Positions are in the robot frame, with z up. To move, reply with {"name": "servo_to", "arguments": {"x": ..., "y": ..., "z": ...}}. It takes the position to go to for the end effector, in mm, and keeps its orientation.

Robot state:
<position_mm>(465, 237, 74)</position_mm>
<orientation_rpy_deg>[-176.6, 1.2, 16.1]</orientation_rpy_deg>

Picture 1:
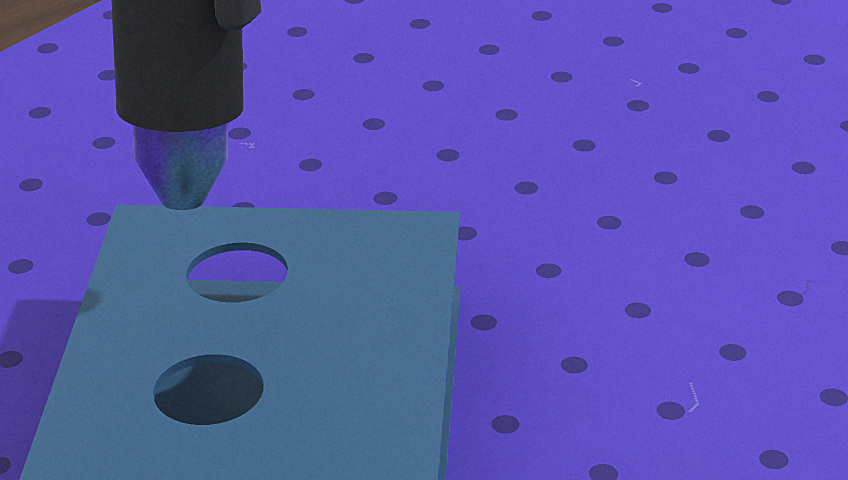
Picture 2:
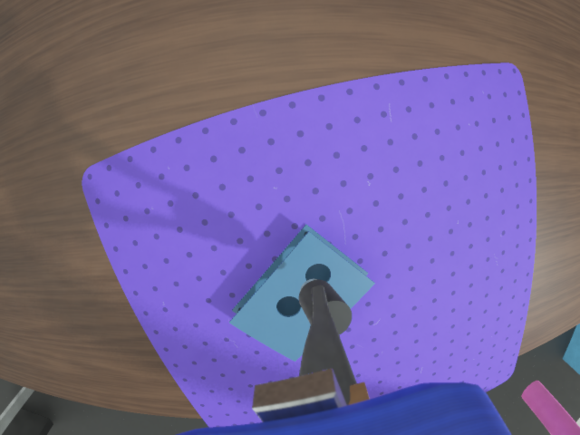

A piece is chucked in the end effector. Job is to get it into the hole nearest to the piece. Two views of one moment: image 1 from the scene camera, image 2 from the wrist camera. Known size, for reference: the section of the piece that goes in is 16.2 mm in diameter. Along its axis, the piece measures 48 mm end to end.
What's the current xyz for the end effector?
(465, 237, 74)

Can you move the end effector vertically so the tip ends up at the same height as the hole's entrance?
{"name": "servo_to", "arguments": {"x": 465, "y": 237, "z": 56}}

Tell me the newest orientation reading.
[-176.6, 1.2, 16.1]

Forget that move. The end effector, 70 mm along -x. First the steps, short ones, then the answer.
Now at (465, 237, 74)
Move by (-70, 0, 0)
x: 465 - 70 = 395
y: 237 + 0 = 237
z: 74 + 0 = 74
Final answer: {"name": "servo_to", "arguments": {"x": 395, "y": 237, "z": 74}}
